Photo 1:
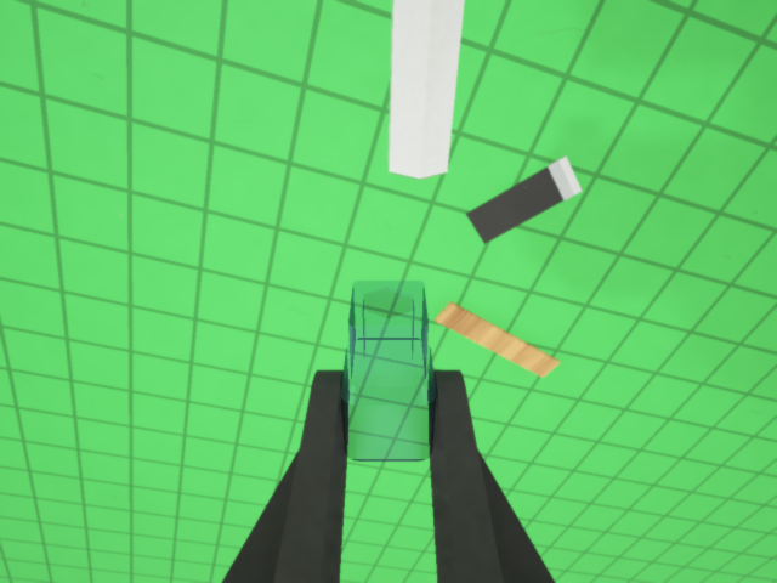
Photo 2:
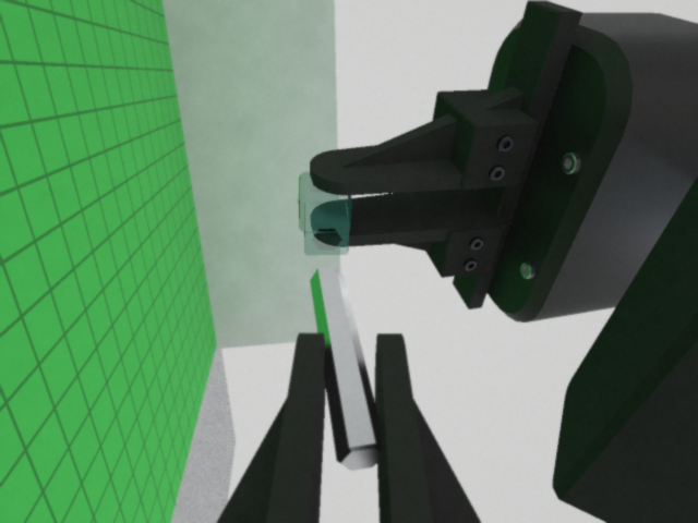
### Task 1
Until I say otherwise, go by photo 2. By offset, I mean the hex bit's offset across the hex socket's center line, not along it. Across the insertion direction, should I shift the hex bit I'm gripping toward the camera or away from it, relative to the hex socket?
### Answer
I should shift it away from the camera.
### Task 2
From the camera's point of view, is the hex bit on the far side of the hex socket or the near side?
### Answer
The near side
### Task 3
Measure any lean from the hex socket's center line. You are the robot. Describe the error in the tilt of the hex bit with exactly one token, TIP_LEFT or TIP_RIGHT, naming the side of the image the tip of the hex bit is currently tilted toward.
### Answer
TIP_LEFT
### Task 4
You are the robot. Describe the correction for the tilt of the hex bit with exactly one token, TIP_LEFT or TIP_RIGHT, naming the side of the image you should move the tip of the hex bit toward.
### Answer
TIP_RIGHT
